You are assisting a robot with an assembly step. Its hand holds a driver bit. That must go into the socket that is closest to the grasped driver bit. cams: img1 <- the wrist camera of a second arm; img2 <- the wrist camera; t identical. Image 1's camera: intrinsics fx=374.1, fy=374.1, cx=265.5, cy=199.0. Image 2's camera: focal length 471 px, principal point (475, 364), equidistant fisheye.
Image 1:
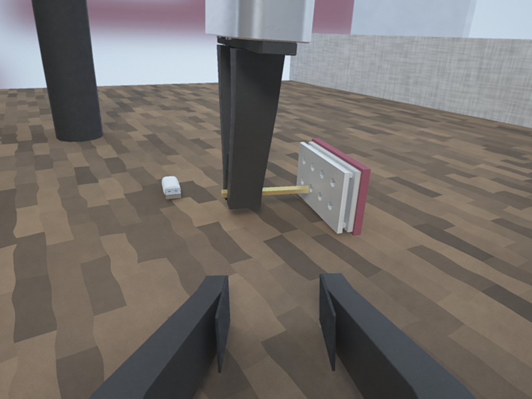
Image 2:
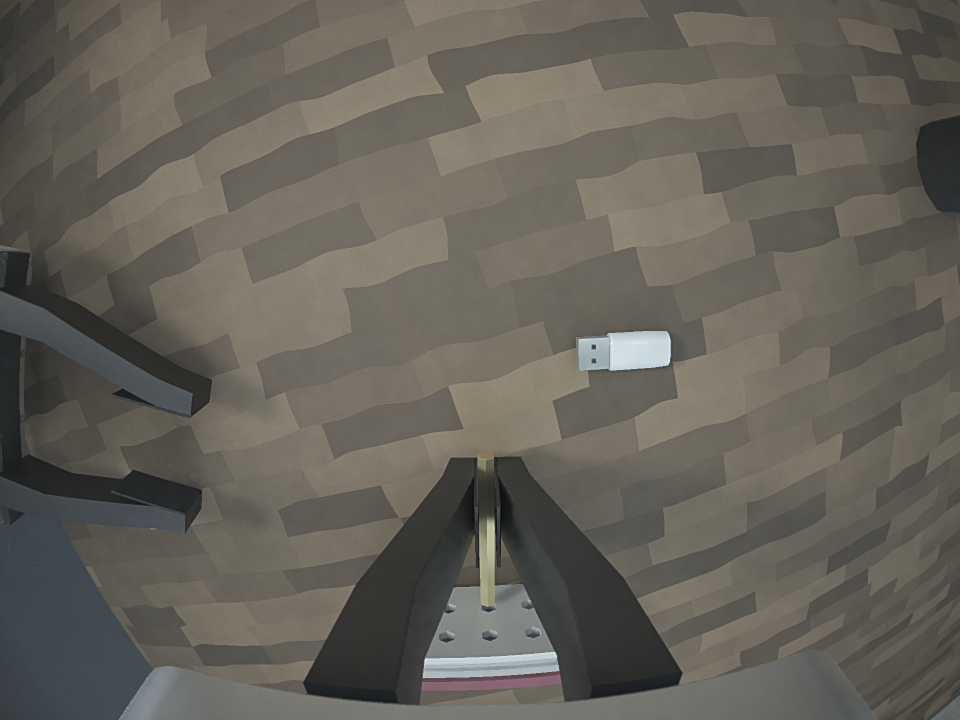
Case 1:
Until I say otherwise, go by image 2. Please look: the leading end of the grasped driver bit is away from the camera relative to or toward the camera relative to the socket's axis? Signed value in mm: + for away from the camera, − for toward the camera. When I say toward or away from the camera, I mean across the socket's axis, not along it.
+0.6
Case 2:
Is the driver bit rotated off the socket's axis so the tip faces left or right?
Left
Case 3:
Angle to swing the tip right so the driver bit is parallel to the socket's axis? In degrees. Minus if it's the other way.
+2
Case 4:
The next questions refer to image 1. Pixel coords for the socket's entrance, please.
(310, 188)
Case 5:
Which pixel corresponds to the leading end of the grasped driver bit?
(308, 189)
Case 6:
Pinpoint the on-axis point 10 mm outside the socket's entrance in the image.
(299, 189)
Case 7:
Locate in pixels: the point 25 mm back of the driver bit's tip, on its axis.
(278, 190)
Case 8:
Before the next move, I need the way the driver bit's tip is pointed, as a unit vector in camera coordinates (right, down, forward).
[0.96, -0.06, 0.28]
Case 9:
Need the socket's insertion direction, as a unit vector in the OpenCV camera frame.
[0.95, -0.09, 0.29]
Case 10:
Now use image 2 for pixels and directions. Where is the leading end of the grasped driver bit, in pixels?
(487, 602)
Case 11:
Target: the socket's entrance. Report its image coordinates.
(488, 607)
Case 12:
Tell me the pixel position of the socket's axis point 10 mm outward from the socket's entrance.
(487, 589)
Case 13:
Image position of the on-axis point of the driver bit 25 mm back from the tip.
(487, 556)
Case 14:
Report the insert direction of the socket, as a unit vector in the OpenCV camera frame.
[0.05, 0.98, 0.20]
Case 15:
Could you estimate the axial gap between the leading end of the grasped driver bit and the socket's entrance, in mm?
2.1
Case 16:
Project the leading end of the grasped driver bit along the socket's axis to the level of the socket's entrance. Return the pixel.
(487, 606)
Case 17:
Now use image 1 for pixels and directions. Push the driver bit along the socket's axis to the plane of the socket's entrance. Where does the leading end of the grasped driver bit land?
(310, 189)
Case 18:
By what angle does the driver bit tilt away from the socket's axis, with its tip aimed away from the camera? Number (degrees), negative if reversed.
-1
